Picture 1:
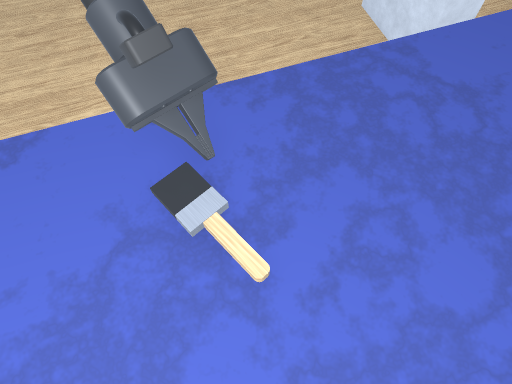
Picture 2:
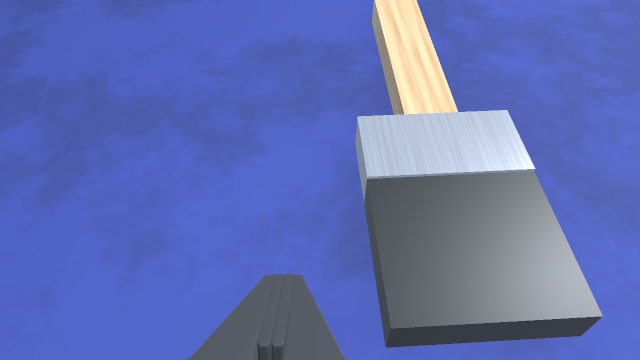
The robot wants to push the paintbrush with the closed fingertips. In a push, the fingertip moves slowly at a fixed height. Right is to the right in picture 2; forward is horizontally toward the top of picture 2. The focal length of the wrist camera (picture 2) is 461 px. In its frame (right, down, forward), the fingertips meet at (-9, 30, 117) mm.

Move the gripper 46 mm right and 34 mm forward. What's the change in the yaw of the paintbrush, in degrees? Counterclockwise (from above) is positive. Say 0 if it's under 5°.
18
